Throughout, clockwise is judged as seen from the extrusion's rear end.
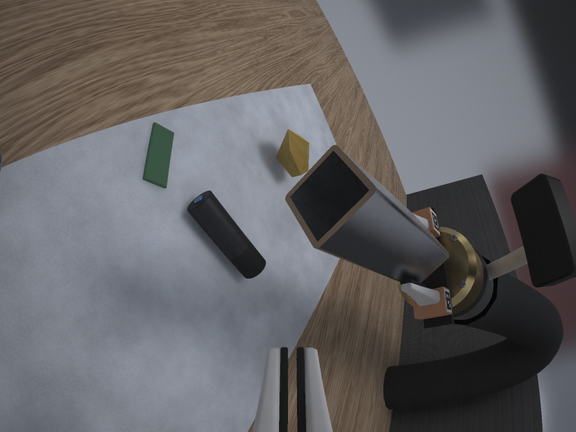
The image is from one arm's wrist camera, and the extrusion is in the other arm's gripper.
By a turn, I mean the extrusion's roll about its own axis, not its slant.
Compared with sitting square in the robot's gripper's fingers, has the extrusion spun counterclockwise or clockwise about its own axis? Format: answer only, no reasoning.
clockwise
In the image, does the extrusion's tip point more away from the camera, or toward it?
toward
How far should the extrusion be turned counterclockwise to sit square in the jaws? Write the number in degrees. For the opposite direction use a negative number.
29
